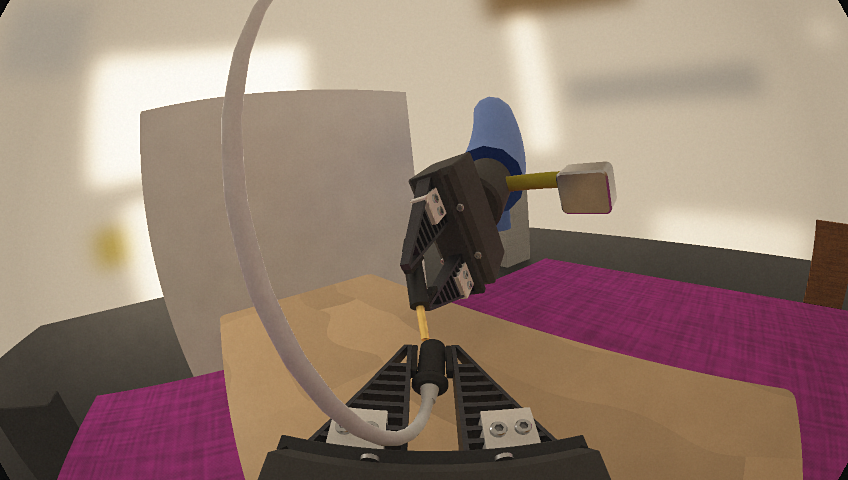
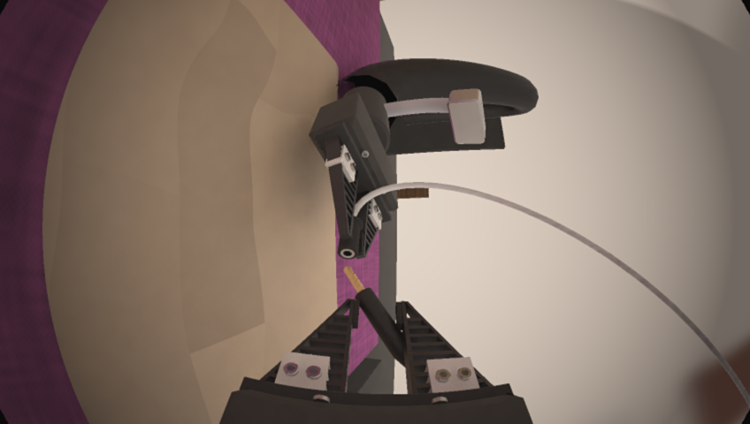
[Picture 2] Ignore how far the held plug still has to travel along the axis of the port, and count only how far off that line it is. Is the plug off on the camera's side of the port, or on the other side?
the other side
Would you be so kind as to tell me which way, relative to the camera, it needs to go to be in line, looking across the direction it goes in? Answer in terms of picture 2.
Toward the camera
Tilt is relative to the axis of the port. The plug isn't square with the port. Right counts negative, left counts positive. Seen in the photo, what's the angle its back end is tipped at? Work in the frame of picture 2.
-32°
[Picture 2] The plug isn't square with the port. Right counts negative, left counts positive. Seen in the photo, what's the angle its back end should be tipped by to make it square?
32°
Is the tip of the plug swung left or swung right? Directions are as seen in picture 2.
It's swung left.
